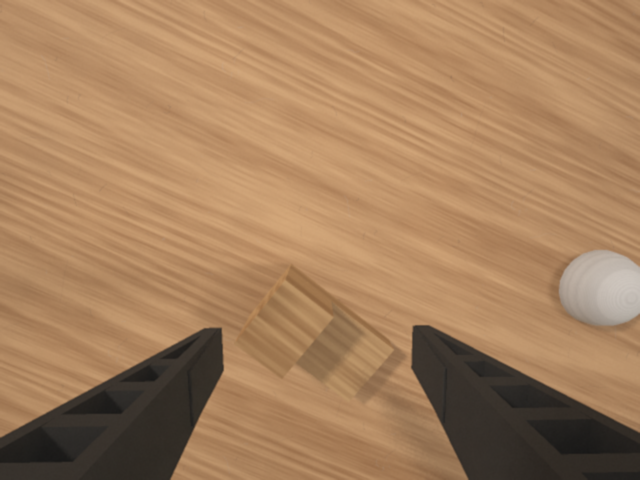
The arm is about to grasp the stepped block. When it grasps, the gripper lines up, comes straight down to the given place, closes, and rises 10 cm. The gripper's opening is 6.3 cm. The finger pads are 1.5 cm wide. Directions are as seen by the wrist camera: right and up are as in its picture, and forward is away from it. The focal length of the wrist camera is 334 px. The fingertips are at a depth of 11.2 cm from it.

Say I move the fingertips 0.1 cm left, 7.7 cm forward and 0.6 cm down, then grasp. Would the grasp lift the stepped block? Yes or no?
No
